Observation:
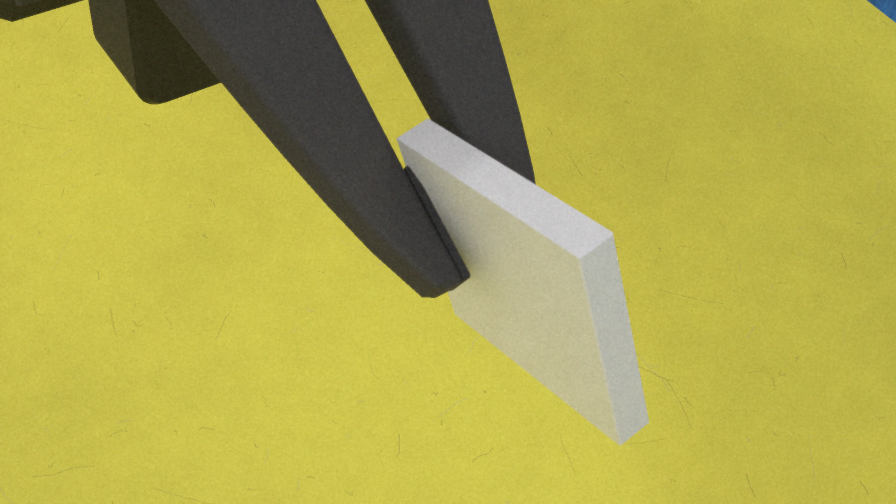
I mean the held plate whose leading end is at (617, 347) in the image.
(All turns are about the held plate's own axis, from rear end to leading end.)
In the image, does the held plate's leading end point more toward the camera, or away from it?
Toward
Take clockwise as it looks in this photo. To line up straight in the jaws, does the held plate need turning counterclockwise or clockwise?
Clockwise
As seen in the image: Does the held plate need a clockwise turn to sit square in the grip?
Yes
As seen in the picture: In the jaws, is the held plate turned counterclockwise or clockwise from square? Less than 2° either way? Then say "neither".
Counterclockwise
